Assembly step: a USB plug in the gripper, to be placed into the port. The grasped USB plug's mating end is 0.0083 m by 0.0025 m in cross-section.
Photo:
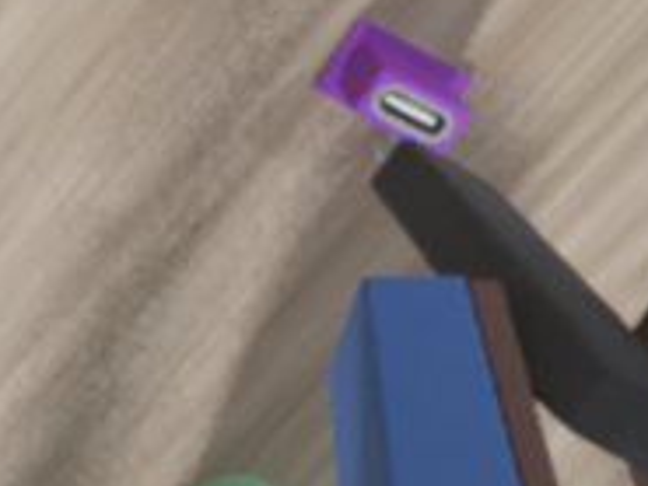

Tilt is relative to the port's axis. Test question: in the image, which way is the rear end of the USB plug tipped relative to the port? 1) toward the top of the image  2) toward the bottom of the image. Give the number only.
1
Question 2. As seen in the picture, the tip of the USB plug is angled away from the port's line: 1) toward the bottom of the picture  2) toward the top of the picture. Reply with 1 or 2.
1
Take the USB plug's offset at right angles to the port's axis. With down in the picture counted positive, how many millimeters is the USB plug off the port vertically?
-1.9 mm
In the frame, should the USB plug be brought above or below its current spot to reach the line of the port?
Below
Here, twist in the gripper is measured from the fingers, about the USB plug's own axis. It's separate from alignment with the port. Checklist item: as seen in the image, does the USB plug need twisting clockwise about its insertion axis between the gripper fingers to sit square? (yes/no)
No
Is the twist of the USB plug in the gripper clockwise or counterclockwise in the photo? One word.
clockwise
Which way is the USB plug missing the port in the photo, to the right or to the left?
It's missing it to the left.
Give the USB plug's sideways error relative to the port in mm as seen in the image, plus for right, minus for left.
-4.8 mm
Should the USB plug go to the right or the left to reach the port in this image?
The right
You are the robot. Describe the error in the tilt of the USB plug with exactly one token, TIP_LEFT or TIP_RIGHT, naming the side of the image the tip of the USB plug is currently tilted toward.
TIP_LEFT
